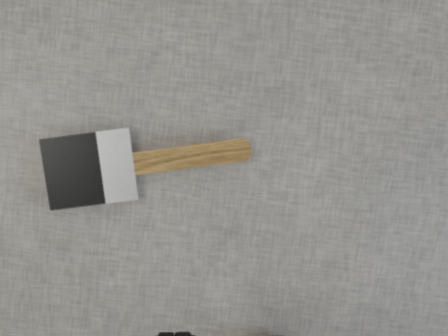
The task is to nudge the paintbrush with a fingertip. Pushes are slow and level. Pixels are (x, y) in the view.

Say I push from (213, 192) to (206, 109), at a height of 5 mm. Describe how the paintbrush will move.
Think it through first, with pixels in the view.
In the view, it goes mostly up.
The center of mass is at (124, 164).
The push's line passes right of the center of mass.
Pushing up, right of the center of mass, turns it counterclockwise.
Answer: It slides, and turns counterclockwise by about 30° (seen from above).
